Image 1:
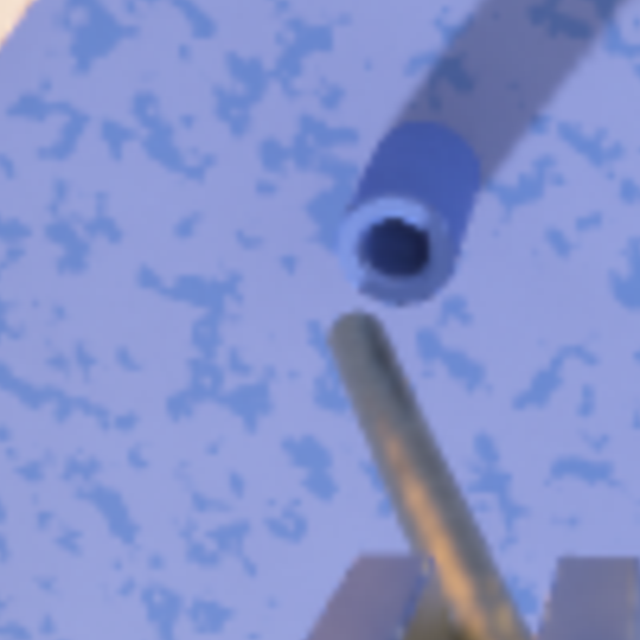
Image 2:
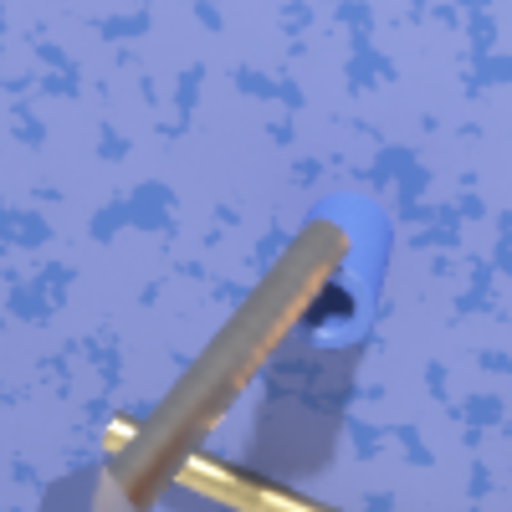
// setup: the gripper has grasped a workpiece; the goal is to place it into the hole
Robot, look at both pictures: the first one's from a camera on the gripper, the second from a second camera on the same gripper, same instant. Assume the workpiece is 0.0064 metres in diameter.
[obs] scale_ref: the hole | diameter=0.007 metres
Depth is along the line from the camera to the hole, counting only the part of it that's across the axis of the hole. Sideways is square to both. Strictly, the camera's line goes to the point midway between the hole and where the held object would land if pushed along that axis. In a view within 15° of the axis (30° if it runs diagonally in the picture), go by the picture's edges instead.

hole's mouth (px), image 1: (395, 251)
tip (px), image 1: (357, 339)
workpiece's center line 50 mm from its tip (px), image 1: (469, 593)
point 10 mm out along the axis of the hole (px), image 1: (379, 295)
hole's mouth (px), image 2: (325, 308)
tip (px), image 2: (327, 239)
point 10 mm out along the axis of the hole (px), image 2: (313, 350)
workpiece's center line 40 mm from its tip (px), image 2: (158, 450)
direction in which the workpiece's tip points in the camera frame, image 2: [0.36, -0.47, 0.81]
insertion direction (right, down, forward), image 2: [0.04, -0.35, 0.93]
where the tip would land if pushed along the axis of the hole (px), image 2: (328, 235)
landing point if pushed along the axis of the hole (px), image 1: (359, 333)
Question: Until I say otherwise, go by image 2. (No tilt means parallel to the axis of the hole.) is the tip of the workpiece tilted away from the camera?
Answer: no
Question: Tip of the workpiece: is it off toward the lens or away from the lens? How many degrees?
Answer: Toward the lens, 14°
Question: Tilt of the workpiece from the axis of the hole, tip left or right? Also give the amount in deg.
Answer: right, 15°
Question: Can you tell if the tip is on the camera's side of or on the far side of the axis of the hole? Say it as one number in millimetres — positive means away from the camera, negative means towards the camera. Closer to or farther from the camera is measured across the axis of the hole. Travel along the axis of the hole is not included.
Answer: -10
